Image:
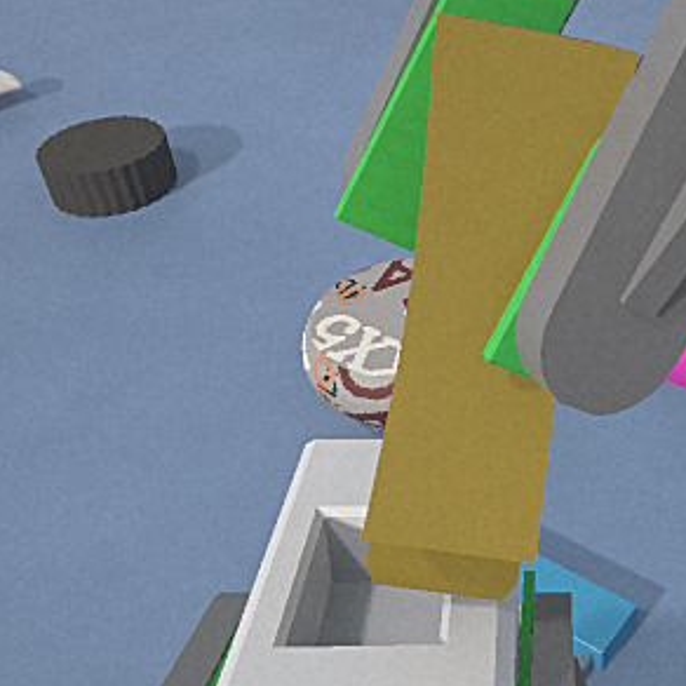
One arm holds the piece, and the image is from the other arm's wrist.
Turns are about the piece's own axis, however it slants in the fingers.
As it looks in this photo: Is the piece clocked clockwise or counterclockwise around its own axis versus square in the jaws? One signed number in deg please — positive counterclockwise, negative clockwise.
-27

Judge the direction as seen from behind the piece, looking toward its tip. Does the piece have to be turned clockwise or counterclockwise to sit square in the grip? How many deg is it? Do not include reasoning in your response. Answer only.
counterclockwise, 27°

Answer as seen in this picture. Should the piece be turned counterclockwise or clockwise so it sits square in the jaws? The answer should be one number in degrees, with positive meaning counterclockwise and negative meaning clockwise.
27

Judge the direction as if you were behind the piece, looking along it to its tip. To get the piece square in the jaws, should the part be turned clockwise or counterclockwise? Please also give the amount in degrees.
counterclockwise, 27°
